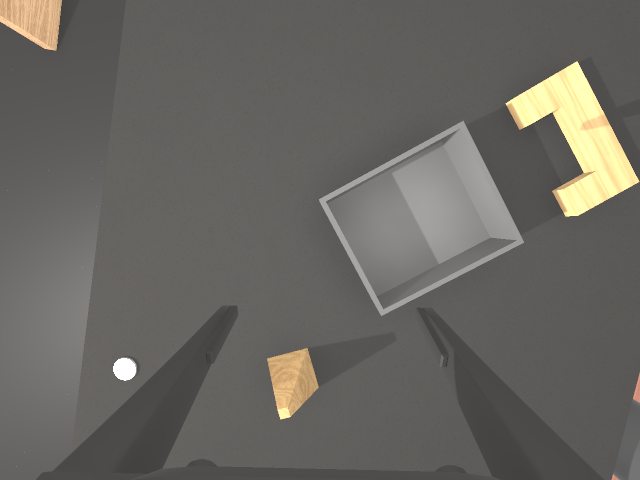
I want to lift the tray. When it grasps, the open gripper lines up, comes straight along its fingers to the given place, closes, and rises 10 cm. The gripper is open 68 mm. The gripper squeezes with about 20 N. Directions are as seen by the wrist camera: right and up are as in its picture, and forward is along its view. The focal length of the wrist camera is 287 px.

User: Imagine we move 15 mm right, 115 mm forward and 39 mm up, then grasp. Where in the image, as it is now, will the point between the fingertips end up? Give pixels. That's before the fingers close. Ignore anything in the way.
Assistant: [342, 225]

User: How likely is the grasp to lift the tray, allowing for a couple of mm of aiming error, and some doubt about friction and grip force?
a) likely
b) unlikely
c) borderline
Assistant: c
